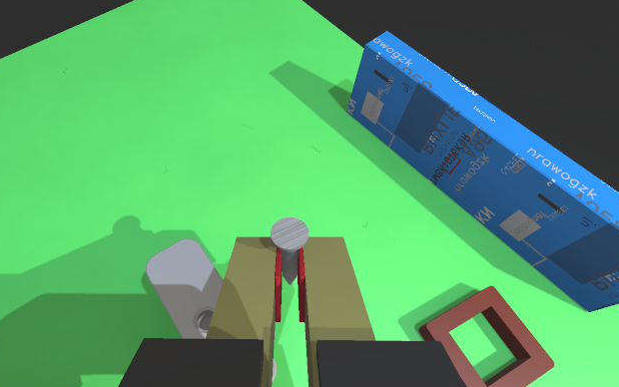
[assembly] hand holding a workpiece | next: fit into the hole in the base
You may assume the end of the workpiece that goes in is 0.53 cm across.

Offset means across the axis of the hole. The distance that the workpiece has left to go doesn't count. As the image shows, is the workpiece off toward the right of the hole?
Yes
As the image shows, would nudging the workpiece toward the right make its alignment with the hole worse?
Yes
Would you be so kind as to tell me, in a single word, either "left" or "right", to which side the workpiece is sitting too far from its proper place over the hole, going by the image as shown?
right
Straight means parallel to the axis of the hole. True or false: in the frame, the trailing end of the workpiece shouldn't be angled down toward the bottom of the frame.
False
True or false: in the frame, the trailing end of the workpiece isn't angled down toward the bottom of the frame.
True
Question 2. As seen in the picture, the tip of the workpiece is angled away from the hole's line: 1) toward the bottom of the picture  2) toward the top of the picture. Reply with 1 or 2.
1
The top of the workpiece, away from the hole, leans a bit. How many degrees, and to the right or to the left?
3.4° to the left
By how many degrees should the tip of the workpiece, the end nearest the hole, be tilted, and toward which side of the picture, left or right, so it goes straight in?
3.4° to the left
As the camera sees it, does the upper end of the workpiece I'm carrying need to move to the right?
Yes
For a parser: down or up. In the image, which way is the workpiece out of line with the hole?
up
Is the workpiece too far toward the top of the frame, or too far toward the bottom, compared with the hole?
Too far toward the top
